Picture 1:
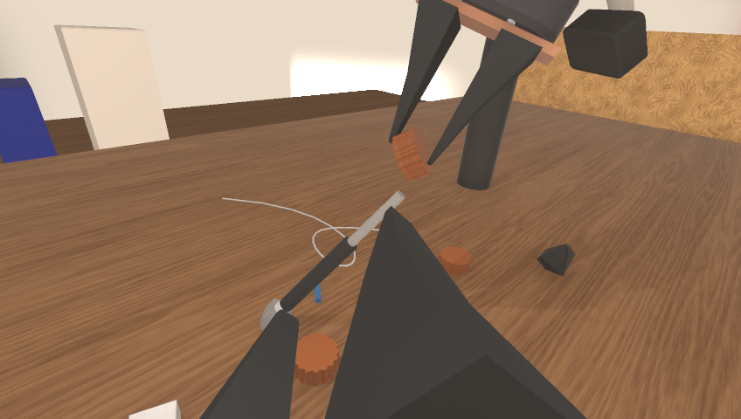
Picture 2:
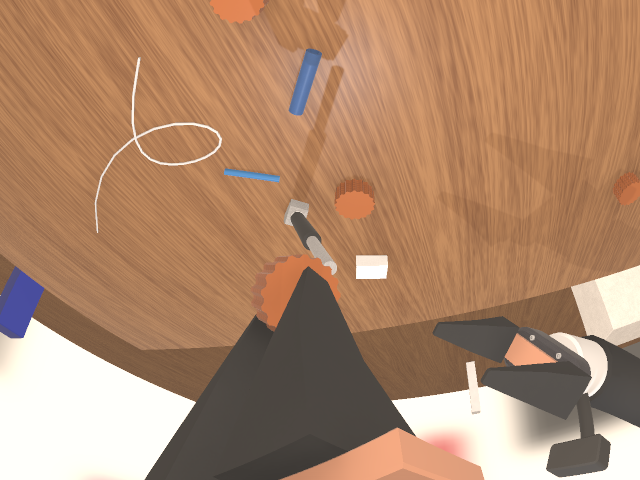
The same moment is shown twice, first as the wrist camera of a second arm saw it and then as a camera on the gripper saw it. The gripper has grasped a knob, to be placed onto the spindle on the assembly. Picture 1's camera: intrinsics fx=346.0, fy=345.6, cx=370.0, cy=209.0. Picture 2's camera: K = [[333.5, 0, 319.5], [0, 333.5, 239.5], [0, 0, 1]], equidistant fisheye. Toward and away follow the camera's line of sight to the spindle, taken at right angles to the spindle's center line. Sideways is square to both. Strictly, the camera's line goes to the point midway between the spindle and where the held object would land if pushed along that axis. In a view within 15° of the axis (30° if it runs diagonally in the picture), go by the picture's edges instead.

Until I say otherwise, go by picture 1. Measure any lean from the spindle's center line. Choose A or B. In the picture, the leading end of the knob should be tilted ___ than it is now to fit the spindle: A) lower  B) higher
A
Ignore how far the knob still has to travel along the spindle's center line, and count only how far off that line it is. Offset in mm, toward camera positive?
-13.6 mm
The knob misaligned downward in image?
No
